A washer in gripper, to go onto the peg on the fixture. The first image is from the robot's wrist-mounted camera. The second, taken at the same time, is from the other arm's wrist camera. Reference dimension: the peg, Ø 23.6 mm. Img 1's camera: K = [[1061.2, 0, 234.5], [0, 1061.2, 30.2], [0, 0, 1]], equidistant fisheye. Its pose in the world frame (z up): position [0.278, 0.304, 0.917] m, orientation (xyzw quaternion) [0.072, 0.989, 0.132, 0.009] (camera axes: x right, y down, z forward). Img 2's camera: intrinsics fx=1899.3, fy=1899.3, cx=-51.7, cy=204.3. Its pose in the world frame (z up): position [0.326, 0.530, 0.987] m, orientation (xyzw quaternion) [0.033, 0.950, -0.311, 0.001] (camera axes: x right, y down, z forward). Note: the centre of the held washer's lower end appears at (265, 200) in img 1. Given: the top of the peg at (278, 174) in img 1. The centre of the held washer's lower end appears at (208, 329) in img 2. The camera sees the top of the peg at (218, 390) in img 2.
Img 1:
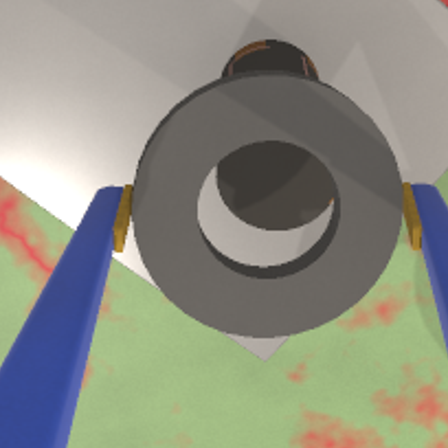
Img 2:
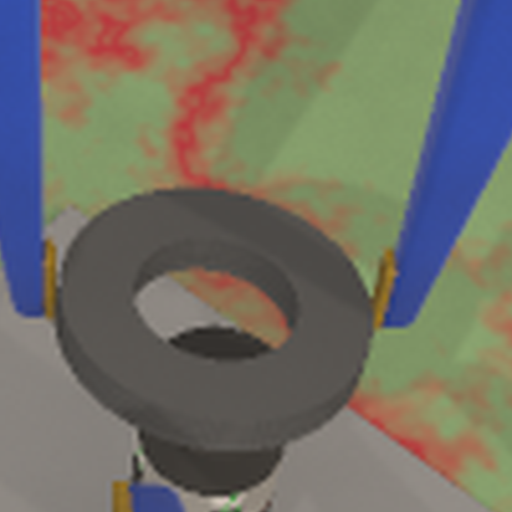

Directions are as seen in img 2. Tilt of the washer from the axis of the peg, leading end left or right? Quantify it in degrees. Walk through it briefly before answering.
Leading end at (208, 329)
10 mm back along its center line: (219, 283)
If it were straight, that would be at (214, 291)
The difference has a component of 3.8 px right
At about 6.99 px/mm, that's 3.8 / 6.99 = 0.5 mm
Its back end leans asin(0.5 / 10) = 3° that way, so its leading end points left
So: 3° left
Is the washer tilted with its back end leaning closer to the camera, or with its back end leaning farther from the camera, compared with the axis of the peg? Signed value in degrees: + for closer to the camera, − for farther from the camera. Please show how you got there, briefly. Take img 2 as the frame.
If it were straight, the washer would be seen about 33° from end-on
It's seen about 43° from end-on
Its back end leans 43 - 33 = 10° farther from the camera, so its leading end points closer to the camera
So: -10
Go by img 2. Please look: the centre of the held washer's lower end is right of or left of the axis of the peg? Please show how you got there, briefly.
Leading end at (208, 329), peg at (218, 390)
Gap along the axis ≈ 15.0 mm
Pushed straight on, it lands at (199, 381)
Its miss has a component of 20.3 px left
Scale that way ≈ 6.54 px/mm
Offset = 20.3 / 6.54 = 3.1 mm
So: Left
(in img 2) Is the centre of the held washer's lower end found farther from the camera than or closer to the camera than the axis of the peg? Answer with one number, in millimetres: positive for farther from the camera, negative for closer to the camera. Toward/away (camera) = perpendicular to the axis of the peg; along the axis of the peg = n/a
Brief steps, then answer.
Img 2: leading end at (208, 329), peg at (218, 390)
Img 1: leading end at (265, 200), peg at (278, 174)
Let g be the gap along the axis, d the offset away from img 2's camera, and s the offset to the right in img 2
s ≈ -3.1 mm
In img 2 it looks 8.6 mm out along the axis: 0.52 g + 0.85 d + 0.01 s = 8.6
In img 1 it looks 4.3 mm out along the axis: 0.39 g - 0.89 d + 0.22 s = 4.3
Solving: g = 15.0 mm, d = 1.0 mm
So: +1.0
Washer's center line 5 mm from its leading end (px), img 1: (268, 208)
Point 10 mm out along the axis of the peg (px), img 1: (280, 196)
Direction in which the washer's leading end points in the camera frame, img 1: [-0.08, -0.10, 0.99]
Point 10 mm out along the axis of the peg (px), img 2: (225, 356)
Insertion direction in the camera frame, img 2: [0.02, 0.59, 0.81]
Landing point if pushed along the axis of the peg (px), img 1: (262, 167)
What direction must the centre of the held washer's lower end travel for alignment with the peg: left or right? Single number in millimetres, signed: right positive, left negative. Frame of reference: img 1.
+2.8
